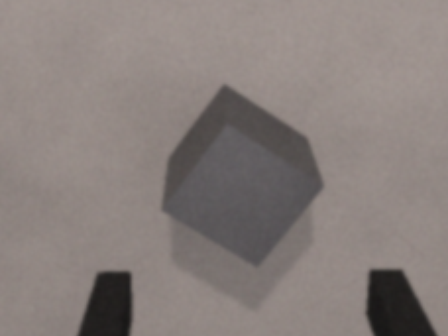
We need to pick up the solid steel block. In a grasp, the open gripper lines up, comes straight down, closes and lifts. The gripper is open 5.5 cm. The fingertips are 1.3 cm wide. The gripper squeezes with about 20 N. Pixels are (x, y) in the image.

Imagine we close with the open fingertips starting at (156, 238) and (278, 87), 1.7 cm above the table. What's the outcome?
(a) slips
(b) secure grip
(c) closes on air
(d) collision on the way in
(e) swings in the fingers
b
